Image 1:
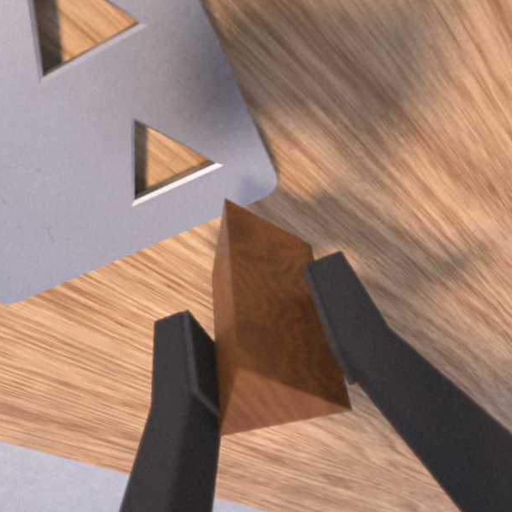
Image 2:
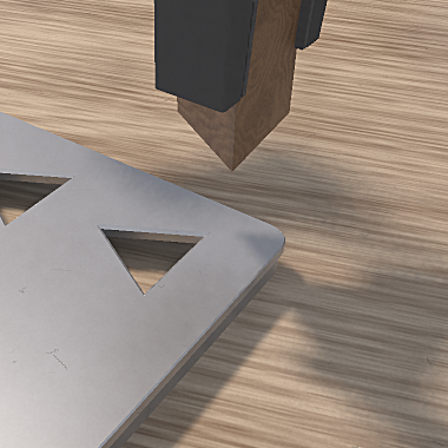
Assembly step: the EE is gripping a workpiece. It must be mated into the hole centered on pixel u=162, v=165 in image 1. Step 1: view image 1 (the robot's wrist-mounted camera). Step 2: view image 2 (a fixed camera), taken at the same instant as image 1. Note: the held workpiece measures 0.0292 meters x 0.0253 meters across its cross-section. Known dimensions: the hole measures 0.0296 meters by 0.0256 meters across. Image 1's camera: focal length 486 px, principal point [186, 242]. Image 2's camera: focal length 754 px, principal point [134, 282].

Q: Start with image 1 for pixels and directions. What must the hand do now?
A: Swing the workpiece's rear end 6° right, pivoting on its tip. Move the workpiece 20 mm left and 7 mm to the near side. Then push it straight in.
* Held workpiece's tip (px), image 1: [248, 241]
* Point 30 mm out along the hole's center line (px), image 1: [169, 229]
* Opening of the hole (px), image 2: [149, 249]
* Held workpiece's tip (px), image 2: [232, 130]
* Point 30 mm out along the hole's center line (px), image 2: [154, 156]
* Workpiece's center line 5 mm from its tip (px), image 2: [233, 114]
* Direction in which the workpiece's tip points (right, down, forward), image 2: [0.05, 0.69, 0.72]
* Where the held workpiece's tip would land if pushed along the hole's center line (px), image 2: [219, 233]
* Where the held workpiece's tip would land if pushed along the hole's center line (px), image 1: [229, 169]
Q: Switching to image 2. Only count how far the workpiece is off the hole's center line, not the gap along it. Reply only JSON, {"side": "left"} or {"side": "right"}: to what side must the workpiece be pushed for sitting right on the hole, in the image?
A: {"side": "left"}
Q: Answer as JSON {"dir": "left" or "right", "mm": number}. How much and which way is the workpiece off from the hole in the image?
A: {"dir": "right", "mm": 19}
